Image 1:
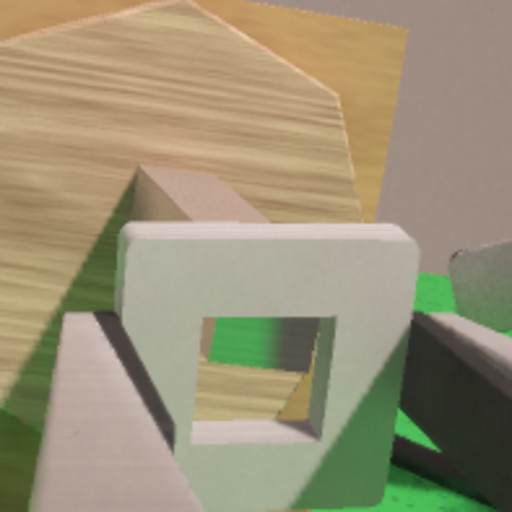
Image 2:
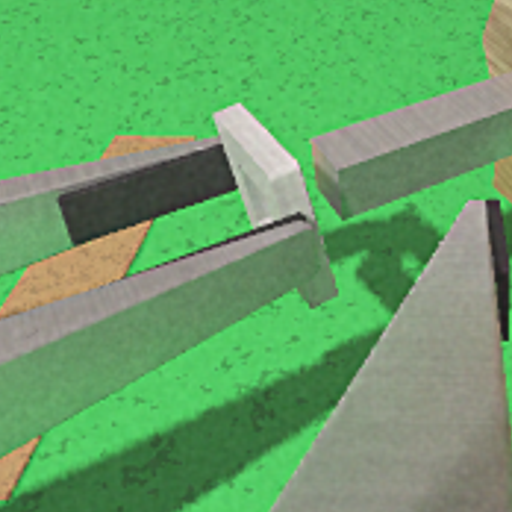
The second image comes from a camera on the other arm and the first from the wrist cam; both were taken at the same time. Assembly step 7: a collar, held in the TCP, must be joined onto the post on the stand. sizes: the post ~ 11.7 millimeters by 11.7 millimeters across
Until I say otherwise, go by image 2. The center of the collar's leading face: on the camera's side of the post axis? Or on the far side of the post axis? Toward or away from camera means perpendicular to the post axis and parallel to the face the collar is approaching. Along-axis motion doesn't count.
far side
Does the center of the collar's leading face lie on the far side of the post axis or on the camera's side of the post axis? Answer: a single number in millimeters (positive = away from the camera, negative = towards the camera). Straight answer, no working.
4.4
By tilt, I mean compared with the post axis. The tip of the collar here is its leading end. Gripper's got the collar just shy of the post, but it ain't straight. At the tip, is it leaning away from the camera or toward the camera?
Toward
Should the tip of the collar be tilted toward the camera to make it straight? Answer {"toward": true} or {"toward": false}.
{"toward": false}
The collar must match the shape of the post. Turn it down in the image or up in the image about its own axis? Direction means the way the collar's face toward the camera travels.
down
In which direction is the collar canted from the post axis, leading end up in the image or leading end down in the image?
up
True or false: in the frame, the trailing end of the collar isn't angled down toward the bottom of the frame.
False
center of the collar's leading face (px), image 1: [251, 359]
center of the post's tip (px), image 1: [269, 316]
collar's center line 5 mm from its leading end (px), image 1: [262, 379]
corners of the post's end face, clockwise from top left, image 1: [227, 257], [330, 271], [309, 373], [207, 361]
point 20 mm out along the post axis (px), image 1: [319, 372]
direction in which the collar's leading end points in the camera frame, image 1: [0.00, -0.26, 0.97]
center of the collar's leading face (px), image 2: [288, 196]
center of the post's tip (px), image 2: [326, 179]
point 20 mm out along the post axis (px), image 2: [221, 217]
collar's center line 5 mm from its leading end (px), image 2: [263, 208]
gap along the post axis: 6.7 mm
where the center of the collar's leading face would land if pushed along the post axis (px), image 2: [321, 184]
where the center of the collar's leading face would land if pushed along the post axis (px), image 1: [237, 341]
